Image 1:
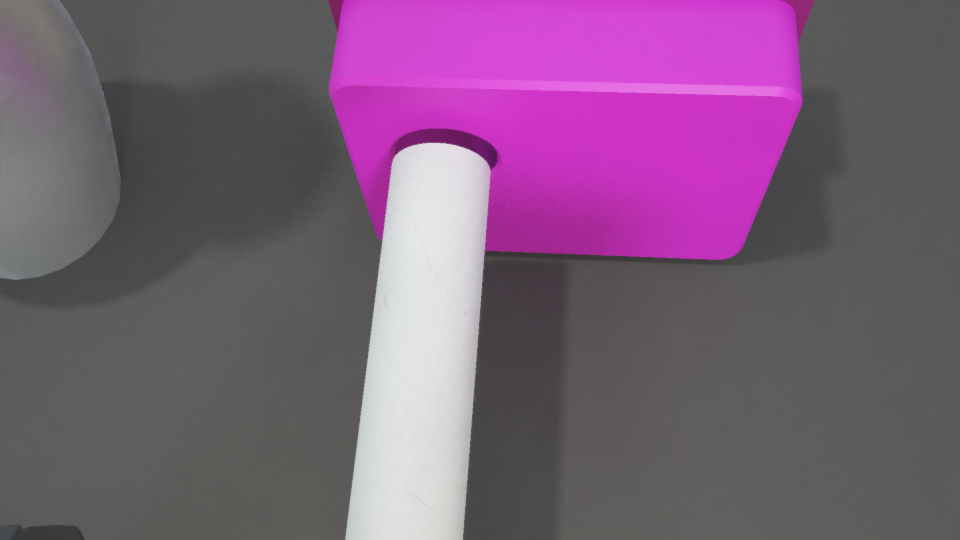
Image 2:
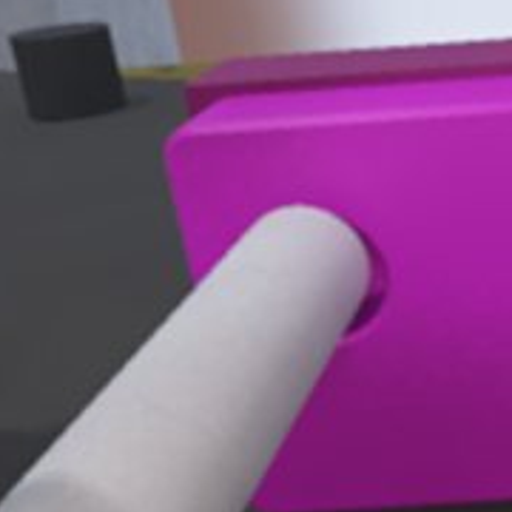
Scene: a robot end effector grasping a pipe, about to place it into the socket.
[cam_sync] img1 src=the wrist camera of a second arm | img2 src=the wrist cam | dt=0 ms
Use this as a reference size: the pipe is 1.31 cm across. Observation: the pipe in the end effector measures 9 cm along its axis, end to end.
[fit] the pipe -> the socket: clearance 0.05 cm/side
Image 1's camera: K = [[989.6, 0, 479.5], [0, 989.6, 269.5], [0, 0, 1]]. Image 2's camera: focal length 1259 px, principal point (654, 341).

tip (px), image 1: (441, 169)
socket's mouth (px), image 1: (445, 159)
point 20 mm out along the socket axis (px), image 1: (432, 293)
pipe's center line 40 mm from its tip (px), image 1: (411, 467)
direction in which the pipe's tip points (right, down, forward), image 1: [0.07, -0.91, 0.42]
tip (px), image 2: (305, 267)
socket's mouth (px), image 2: (318, 281)
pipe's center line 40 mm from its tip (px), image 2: (171, 453)
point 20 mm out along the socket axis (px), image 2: (266, 358)
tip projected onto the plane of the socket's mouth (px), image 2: (312, 257)
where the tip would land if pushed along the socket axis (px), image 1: (443, 148)
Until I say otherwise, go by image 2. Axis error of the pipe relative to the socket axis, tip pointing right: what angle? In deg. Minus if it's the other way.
0.0
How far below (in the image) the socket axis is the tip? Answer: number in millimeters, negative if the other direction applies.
-2.7
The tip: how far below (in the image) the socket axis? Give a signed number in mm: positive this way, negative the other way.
-2.7
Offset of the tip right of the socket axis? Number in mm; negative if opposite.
-0.3
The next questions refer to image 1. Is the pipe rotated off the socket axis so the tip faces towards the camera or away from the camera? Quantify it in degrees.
0.0 degrees
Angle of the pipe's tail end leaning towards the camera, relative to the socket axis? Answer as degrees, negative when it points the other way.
0.0
